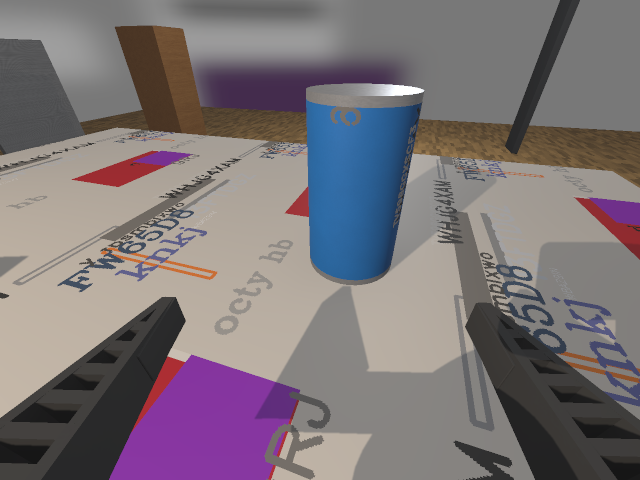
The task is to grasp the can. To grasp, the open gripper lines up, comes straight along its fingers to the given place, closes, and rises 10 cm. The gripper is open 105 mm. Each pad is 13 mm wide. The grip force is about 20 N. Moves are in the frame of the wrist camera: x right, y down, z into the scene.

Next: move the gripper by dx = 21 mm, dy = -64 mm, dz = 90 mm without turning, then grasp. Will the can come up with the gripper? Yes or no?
Yes
